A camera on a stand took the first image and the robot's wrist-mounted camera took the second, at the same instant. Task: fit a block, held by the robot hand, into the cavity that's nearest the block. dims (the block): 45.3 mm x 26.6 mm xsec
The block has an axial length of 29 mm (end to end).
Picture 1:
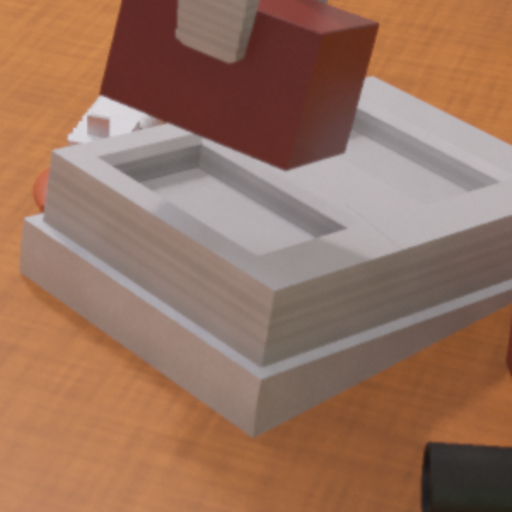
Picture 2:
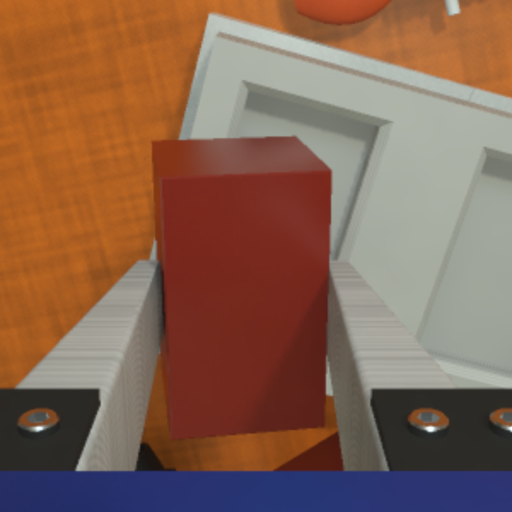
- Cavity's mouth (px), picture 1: [228, 189]
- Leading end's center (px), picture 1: [221, 125]
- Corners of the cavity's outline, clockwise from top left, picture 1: [109, 158], [203, 136], [351, 221], [257, 249]
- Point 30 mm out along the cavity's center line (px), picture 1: [249, 61]
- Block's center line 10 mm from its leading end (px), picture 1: [233, 79]
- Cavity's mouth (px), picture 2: [284, 217]
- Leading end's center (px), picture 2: [226, 254]
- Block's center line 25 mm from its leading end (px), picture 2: [244, 302]
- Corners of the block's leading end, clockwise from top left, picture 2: [151, 140], [295, 135], [292, 356], [161, 366]
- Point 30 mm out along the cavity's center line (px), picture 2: [289, 261]
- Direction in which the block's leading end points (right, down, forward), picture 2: [-0.16, -0.34, 0.93]
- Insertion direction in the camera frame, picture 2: [0.00, -0.32, 0.95]
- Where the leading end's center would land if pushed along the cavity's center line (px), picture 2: [229, 227]
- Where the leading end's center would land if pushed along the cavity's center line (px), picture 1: [208, 209]
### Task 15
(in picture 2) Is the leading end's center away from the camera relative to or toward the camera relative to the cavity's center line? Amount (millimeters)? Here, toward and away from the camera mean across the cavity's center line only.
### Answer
Away, 2.2 mm
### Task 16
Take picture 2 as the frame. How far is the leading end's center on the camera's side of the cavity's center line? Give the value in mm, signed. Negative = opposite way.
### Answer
-2.2
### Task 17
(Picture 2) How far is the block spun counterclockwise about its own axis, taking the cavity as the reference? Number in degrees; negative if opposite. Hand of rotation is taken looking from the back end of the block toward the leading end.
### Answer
15
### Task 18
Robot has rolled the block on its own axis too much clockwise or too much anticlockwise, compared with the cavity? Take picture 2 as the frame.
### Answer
anticlockwise
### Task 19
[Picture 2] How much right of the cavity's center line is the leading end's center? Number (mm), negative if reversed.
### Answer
-11.7
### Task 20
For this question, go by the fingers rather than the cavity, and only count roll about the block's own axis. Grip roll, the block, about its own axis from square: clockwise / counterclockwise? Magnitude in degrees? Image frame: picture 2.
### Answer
0°
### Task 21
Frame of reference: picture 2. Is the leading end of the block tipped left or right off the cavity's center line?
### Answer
Left
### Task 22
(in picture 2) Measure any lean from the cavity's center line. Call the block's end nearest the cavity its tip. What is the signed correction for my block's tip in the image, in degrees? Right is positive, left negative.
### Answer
9°
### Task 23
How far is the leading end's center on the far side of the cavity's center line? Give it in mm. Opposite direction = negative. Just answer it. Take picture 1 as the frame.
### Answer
-11.4
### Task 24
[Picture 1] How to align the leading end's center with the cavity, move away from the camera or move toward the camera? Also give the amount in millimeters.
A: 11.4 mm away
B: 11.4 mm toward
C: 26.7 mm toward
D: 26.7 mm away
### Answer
A
